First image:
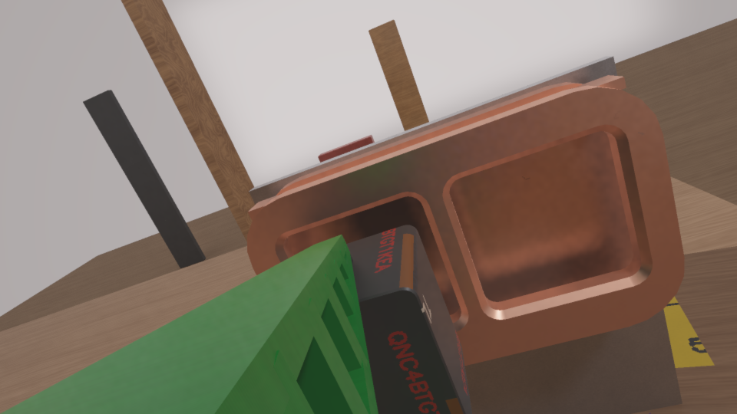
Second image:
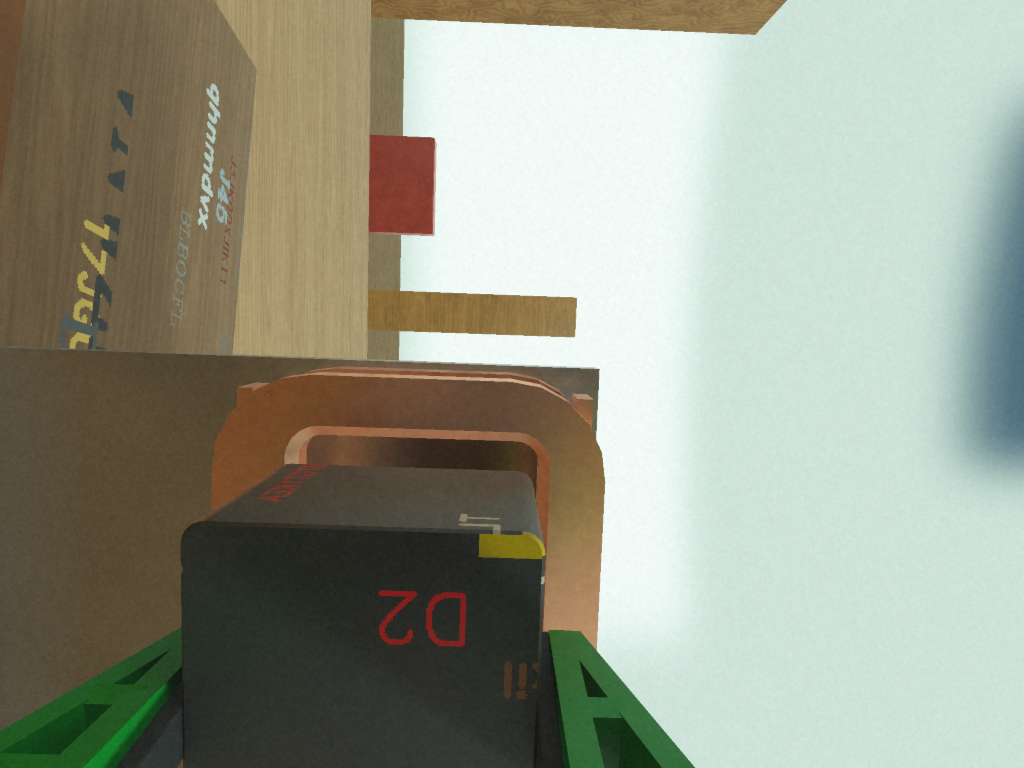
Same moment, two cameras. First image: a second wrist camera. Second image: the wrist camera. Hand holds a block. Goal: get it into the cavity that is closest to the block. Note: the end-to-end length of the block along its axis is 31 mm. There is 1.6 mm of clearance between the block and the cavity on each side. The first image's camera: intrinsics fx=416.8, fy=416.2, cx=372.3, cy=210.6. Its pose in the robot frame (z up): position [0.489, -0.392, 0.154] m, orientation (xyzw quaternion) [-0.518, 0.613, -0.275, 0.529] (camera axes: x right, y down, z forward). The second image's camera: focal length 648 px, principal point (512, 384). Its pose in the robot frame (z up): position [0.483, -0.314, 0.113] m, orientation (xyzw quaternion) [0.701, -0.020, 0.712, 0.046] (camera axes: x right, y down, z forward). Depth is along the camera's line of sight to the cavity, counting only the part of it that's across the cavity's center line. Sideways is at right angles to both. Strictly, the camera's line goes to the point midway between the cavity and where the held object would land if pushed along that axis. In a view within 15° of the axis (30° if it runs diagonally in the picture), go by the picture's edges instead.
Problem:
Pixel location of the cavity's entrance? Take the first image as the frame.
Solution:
(372, 283)

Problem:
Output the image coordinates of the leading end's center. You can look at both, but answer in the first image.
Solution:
(367, 311)

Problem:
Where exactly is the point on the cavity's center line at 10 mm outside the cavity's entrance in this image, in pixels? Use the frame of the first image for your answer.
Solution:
(369, 301)

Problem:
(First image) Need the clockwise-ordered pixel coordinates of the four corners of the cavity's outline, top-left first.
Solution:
(276, 241), (417, 194), (465, 323), (334, 358)

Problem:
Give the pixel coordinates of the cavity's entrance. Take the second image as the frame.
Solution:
(415, 558)

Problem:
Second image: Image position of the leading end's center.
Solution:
(402, 591)

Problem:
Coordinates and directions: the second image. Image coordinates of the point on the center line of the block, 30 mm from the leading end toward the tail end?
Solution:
(362, 696)

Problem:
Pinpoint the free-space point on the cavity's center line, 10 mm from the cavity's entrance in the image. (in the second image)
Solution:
(407, 579)

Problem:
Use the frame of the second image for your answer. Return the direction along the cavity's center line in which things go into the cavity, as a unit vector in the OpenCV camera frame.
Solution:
[-0.01, -0.09, 1.00]

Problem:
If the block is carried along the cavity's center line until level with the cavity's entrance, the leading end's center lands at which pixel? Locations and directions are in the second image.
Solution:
(414, 558)

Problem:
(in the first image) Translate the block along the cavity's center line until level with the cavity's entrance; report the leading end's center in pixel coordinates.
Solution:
(372, 283)

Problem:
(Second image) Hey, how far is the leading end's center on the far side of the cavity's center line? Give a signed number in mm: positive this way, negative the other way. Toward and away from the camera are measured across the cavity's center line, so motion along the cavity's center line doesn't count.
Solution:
0.1

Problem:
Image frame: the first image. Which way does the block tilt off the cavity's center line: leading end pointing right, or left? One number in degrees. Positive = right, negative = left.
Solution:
0
